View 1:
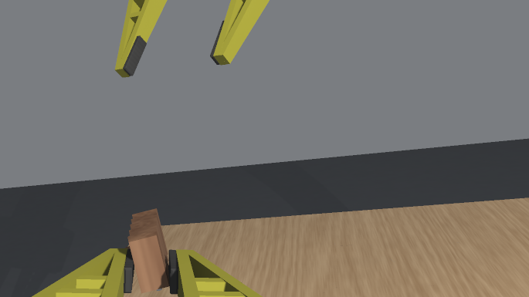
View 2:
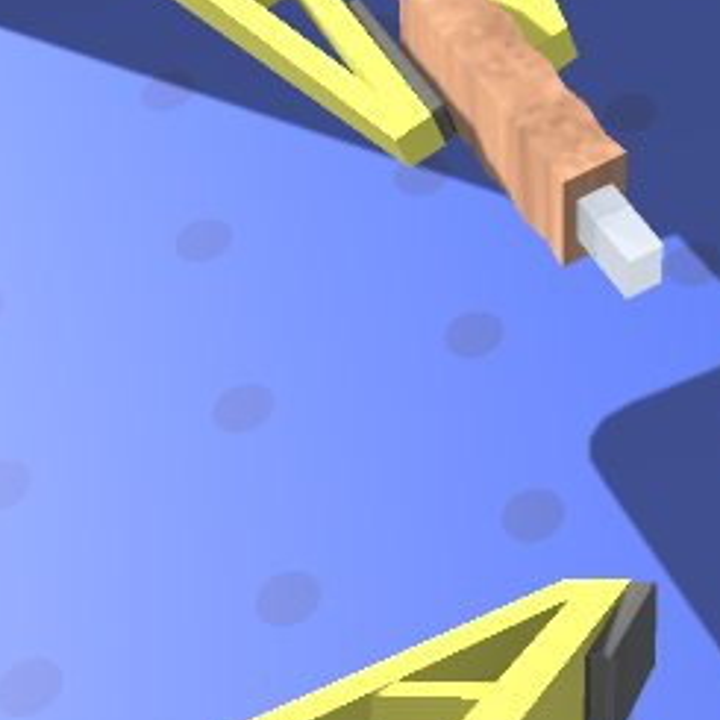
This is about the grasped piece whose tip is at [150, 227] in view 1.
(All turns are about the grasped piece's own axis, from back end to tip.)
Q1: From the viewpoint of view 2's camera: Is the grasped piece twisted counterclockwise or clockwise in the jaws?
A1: Clockwise

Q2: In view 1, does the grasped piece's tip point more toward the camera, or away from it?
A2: Away
